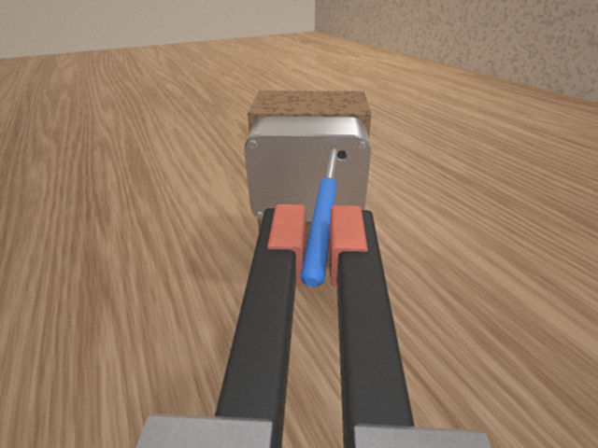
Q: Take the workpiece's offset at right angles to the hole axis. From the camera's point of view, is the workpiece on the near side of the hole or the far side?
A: The near side.
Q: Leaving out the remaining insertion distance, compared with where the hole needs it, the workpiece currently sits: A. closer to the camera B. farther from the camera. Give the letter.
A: A
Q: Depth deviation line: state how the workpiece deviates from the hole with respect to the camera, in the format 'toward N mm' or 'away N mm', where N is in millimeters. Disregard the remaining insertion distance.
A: toward 5.0 mm
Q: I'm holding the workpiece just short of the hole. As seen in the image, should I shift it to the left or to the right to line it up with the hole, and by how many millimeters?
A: To the right, 3.5 mm
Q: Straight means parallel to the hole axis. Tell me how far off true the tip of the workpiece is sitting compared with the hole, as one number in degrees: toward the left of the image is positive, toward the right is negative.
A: -5°
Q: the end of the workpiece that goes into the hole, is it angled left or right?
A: right
